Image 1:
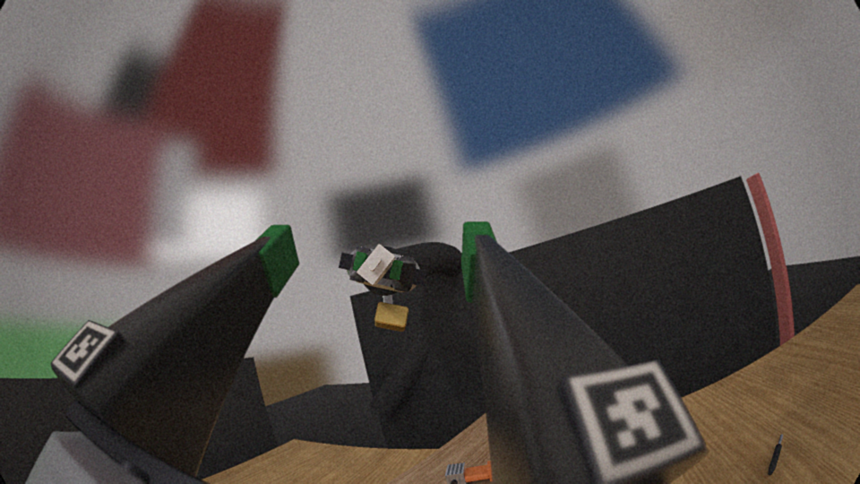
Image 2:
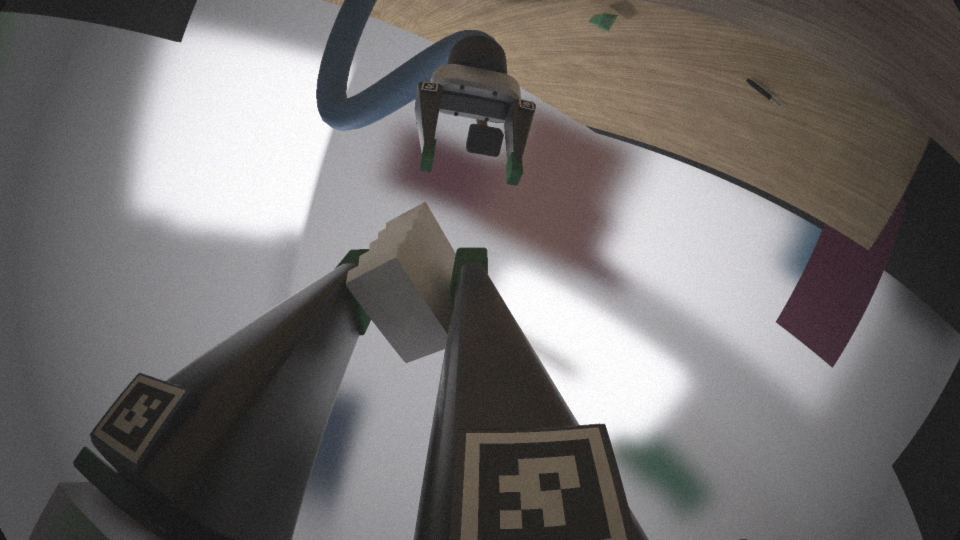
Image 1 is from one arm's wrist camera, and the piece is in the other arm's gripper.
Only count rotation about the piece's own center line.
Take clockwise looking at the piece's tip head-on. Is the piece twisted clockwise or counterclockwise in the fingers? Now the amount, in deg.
26° clockwise

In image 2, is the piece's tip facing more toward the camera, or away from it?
Away

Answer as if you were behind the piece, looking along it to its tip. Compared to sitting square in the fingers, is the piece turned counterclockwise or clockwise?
Counterclockwise
